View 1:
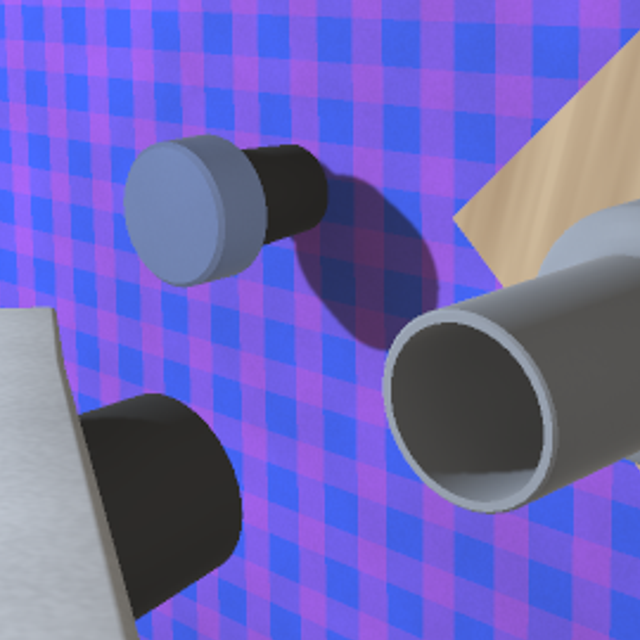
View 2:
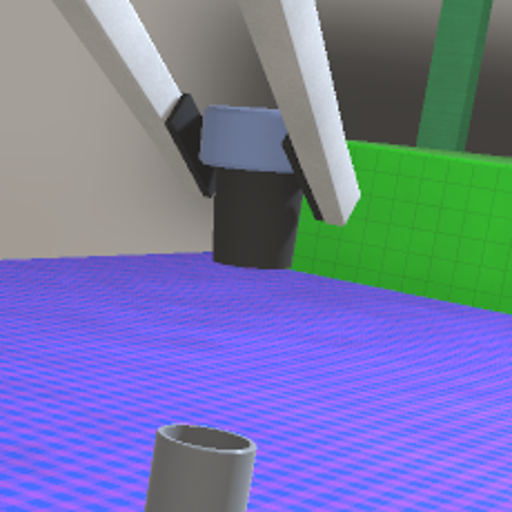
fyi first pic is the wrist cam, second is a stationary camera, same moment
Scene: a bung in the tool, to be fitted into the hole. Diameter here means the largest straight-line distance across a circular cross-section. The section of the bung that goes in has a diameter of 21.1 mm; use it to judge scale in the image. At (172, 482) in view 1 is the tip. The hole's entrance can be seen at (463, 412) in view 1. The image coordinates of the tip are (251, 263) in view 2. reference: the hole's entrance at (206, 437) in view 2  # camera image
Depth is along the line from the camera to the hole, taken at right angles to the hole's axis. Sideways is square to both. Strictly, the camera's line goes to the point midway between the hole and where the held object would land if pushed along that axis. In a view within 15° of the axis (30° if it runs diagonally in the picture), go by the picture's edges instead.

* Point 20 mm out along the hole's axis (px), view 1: (353, 455)
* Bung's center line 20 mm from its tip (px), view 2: (259, 180)
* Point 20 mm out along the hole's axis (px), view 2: (219, 358)
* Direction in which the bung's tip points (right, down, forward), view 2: [-0.06, 0.98, 0.20]
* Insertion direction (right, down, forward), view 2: [-0.13, 0.97, 0.19]
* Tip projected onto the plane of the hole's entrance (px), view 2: (222, 438)
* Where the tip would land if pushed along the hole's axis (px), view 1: (439, 384)
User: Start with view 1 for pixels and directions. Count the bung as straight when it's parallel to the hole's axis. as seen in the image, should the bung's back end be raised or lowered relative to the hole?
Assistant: it should be raised.
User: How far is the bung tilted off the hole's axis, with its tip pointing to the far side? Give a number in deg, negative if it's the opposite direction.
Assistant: 1.2
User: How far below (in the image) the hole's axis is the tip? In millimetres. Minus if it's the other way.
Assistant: -4.1
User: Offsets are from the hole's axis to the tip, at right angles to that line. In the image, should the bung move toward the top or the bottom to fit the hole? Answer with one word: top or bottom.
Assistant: bottom
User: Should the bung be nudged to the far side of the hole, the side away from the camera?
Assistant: No
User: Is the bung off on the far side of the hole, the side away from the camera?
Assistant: Yes
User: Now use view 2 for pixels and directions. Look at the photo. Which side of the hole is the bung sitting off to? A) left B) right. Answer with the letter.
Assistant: B
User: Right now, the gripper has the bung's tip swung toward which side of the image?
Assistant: Right
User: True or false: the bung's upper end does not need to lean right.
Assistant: false
